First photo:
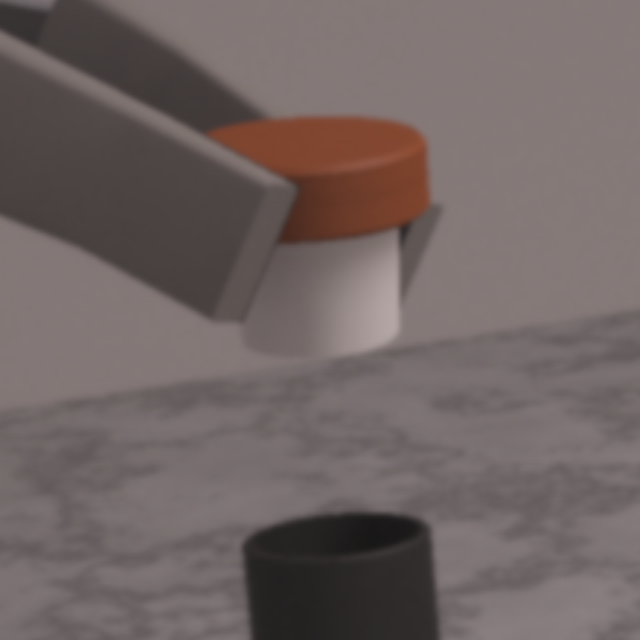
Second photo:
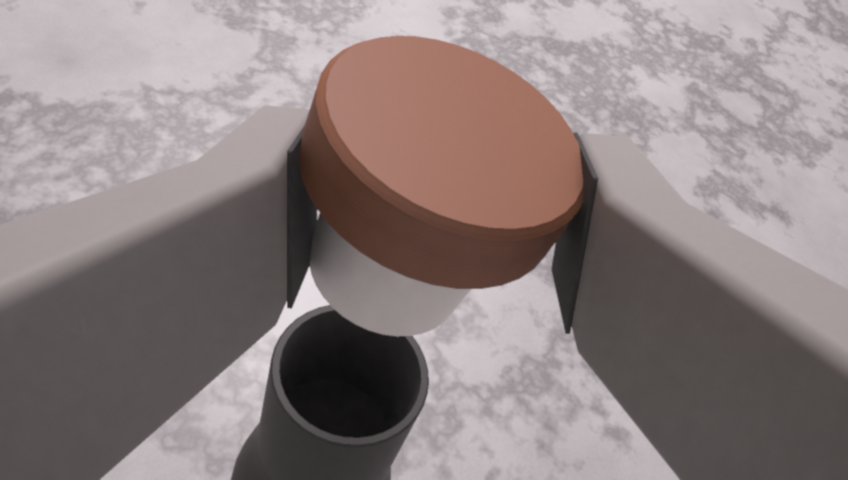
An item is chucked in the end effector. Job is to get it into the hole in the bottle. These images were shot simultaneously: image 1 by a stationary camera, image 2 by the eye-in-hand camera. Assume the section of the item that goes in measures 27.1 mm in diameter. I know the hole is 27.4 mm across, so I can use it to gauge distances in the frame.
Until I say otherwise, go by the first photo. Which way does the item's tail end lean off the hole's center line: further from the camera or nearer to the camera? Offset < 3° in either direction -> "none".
nearer
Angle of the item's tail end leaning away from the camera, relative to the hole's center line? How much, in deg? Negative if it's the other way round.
-7
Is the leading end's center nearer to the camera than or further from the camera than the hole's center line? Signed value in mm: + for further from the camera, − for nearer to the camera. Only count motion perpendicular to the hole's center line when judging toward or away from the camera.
0
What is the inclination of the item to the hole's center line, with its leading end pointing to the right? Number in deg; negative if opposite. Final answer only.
0
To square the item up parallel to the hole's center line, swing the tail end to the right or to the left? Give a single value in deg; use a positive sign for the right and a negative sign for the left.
0
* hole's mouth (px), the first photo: (337, 534)
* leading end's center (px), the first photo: (319, 334)
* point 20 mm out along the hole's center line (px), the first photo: (326, 415)
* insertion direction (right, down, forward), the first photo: [0.05, 0.97, 0.23]
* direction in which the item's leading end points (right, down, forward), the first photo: [0.02, 0.94, 0.35]
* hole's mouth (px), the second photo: (351, 370)
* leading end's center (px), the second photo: (386, 269)
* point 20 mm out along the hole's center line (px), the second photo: (371, 314)
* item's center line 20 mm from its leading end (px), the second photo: (429, 183)
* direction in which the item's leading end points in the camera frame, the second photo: [-0.34, 0.63, 0.70]
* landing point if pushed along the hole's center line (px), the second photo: (351, 369)
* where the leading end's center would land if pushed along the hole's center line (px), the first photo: (337, 534)
